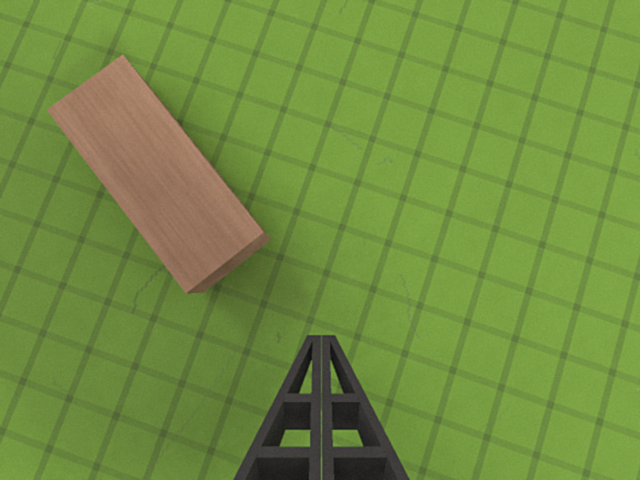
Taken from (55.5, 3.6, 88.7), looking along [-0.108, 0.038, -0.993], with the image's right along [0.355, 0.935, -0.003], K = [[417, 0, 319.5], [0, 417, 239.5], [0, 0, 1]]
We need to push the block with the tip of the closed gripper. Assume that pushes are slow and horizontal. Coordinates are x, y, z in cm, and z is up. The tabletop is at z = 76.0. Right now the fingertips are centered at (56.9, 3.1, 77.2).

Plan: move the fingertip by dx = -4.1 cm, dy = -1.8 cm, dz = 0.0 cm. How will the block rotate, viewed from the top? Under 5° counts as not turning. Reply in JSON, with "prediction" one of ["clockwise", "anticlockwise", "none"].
{"prediction": "none"}
